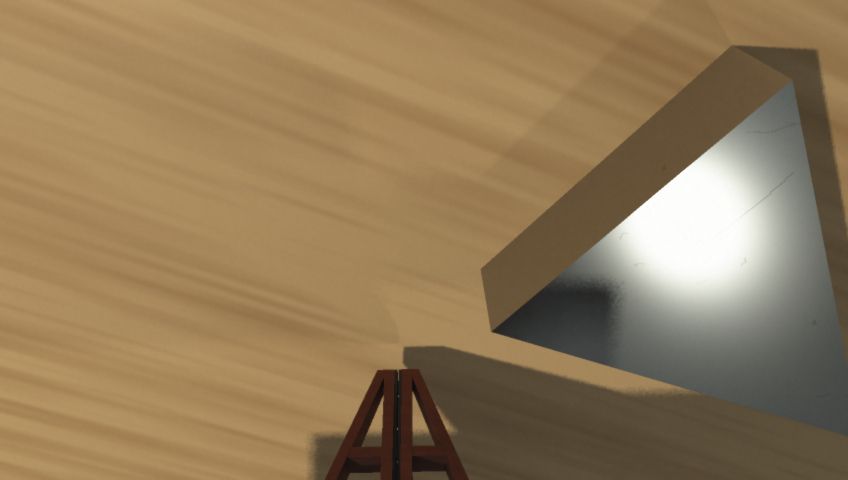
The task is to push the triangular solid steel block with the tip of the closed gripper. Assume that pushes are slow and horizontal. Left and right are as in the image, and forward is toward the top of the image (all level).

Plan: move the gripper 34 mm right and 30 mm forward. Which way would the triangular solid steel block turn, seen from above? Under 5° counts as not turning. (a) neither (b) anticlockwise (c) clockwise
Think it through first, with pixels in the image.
The push goes from [398, 376] to [585, 245].
In the image, it goes mostly right.
The center of mass is at [694, 270]. Projected to the push's height, it's at [690, 265].
The push's line passes above the center of mass.
Pushing right, above the center of mass, turns it clockwise.
Answer: c

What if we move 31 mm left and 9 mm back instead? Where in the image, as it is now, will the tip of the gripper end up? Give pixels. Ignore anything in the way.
[250, 412]

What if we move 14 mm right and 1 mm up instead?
[468, 377]

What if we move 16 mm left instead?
[315, 377]

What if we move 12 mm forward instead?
[397, 328]
